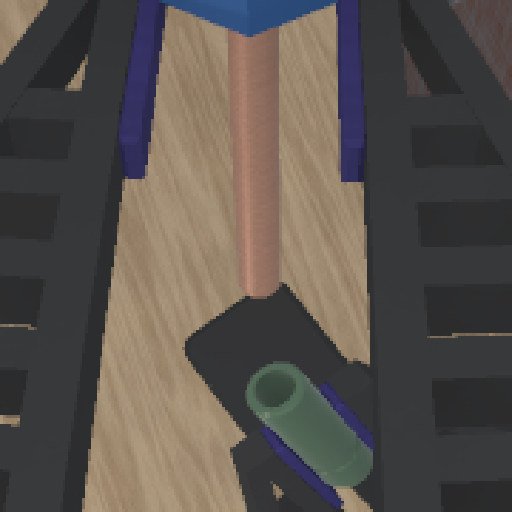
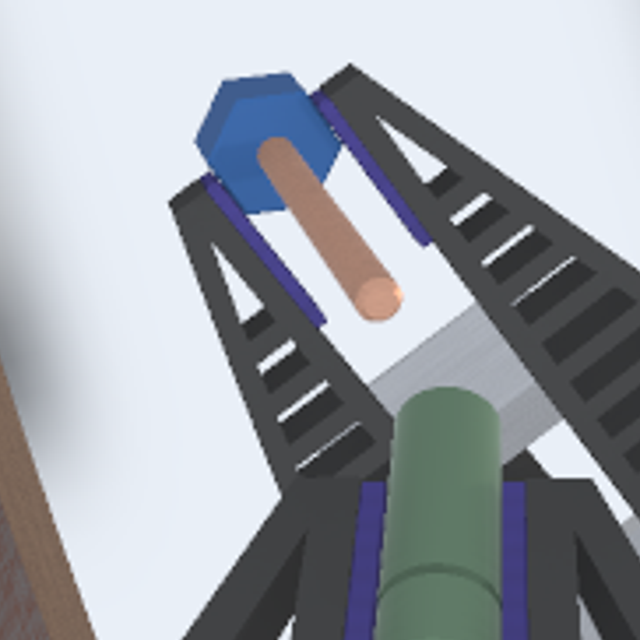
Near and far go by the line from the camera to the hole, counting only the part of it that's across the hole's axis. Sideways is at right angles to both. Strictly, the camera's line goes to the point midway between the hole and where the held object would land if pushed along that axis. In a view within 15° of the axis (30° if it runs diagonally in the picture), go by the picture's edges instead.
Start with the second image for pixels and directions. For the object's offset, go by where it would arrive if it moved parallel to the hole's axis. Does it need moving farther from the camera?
No.
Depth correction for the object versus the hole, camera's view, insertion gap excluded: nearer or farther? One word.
nearer
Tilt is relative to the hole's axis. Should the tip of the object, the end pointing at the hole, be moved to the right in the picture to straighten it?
No
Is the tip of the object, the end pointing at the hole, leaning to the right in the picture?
Yes
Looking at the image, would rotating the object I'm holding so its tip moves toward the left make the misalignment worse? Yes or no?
No
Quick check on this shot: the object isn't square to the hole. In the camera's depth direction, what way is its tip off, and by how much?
Toward the camera, 11°
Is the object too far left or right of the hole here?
left
